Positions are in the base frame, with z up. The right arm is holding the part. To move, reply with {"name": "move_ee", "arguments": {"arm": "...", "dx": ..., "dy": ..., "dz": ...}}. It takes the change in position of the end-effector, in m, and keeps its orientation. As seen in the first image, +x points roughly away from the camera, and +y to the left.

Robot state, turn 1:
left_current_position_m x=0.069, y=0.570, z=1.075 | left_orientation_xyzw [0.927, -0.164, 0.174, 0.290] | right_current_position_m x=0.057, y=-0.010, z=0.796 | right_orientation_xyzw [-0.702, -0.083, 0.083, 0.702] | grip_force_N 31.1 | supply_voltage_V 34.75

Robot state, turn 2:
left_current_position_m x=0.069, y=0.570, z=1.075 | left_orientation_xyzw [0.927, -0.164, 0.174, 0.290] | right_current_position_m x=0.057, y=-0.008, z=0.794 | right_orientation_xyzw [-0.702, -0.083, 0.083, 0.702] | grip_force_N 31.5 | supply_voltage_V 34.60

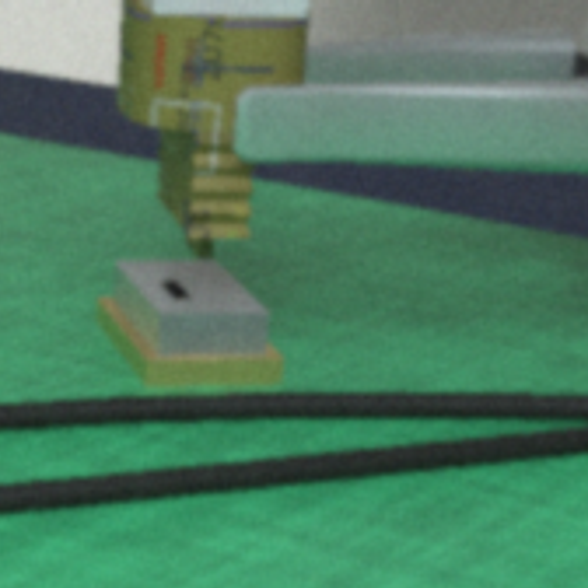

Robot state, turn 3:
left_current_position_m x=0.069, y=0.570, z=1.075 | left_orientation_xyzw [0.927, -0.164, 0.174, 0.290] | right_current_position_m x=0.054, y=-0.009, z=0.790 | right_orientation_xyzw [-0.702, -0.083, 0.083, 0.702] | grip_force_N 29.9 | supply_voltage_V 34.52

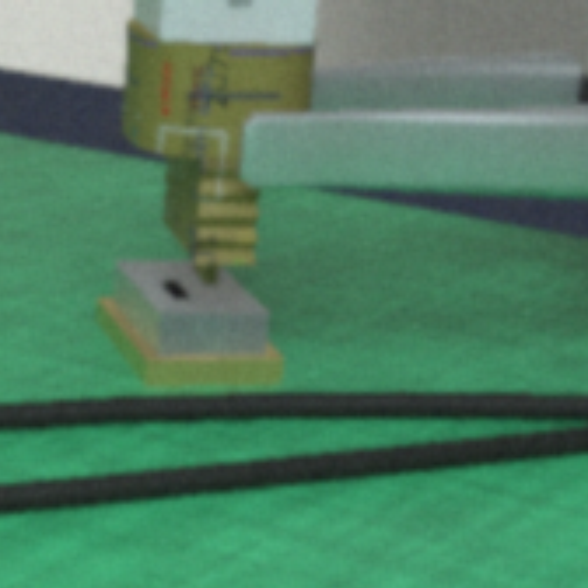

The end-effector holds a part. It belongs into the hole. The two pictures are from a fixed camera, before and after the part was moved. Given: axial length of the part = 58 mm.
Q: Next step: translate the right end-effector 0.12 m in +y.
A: {"name": "move_ee", "arguments": {"arm": "right", "dx": 0.000, "dy": 0.120, "dz": 0.000}}
